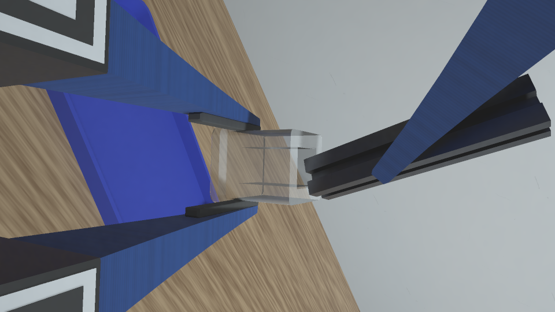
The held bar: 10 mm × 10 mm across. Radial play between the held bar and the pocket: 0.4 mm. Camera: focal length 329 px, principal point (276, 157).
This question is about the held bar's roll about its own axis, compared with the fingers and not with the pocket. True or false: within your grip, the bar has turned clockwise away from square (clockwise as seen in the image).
True

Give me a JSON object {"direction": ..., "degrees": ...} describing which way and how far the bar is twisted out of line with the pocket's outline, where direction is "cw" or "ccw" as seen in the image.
{"direction": "cw", "degrees": 13}

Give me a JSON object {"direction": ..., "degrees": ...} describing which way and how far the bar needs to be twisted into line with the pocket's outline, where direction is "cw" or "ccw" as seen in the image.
{"direction": "ccw", "degrees": 13}

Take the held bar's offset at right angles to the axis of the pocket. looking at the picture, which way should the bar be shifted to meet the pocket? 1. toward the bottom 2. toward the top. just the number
2

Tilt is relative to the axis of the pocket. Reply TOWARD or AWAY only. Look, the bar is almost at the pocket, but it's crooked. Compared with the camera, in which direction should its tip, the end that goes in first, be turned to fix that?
TOWARD

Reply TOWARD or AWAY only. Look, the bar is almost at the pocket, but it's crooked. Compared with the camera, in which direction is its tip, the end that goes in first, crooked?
AWAY

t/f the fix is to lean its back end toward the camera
false

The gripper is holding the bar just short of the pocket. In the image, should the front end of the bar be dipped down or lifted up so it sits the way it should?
up
